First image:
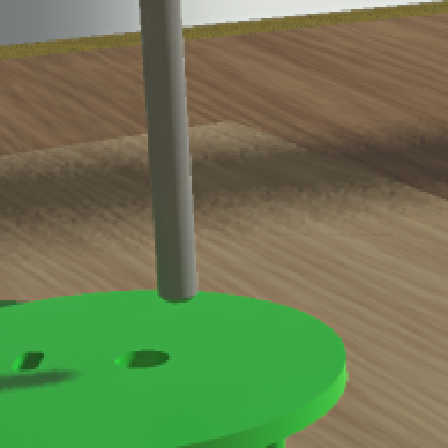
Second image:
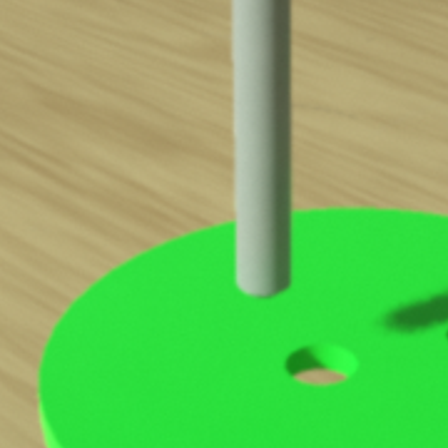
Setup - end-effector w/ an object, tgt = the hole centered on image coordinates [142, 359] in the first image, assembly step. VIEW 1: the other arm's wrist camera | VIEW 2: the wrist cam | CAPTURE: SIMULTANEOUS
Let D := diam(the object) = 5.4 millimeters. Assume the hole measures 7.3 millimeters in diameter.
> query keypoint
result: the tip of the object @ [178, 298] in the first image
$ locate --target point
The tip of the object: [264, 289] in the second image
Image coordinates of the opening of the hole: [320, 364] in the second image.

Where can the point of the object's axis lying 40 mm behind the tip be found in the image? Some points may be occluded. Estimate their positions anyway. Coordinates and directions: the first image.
[159, 1]

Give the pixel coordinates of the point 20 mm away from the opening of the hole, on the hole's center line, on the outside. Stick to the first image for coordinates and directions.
[133, 217]

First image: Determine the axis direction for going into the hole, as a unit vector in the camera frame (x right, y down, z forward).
[0.04, 0.97, 0.25]

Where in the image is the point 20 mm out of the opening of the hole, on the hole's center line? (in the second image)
[322, 186]

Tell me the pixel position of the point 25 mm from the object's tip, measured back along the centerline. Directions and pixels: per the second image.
[262, 52]

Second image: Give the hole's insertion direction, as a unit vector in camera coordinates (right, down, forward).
[-0.03, 0.92, 0.39]

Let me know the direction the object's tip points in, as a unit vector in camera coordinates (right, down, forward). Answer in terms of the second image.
[-0.03, 0.92, 0.39]

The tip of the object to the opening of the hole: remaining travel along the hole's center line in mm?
8.8 mm

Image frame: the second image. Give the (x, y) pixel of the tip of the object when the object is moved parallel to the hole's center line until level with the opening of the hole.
[265, 365]

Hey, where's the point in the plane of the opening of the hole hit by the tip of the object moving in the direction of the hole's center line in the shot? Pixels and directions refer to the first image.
[182, 361]

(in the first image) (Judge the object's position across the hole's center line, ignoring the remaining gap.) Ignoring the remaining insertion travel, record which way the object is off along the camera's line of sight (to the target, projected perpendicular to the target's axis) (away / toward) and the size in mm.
Toward, 1.9 mm
